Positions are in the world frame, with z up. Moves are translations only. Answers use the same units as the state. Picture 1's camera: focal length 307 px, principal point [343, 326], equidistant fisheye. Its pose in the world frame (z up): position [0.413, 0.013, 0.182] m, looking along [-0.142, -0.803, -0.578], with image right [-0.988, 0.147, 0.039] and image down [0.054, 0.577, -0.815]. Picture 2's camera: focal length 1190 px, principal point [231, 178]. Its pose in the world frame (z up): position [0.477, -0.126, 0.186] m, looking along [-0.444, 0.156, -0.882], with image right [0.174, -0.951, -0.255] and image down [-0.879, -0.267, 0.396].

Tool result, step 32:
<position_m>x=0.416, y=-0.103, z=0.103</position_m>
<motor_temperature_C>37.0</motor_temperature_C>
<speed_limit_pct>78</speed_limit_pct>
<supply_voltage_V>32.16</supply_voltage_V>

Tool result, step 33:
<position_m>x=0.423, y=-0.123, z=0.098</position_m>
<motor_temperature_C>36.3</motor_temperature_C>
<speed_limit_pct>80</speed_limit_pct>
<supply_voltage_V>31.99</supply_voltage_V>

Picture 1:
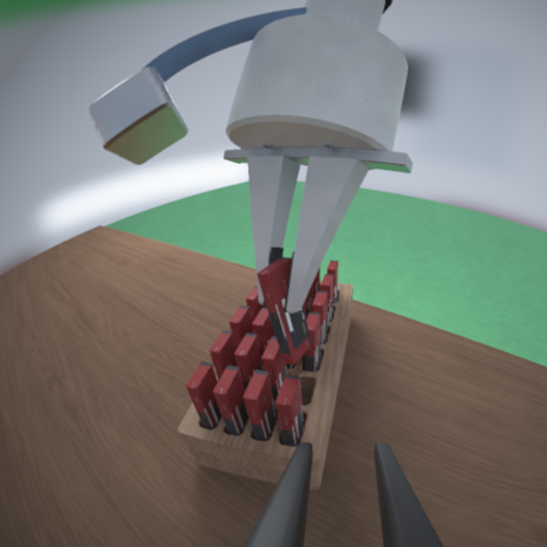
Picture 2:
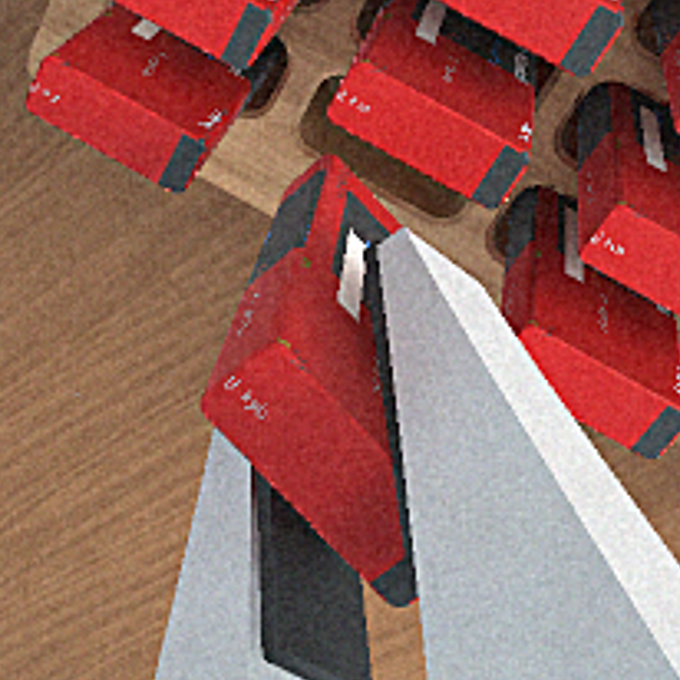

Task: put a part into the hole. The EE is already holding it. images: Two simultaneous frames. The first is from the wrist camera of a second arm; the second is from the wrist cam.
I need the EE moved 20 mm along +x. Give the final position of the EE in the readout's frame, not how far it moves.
x=0.443, y=-0.123, z=0.098
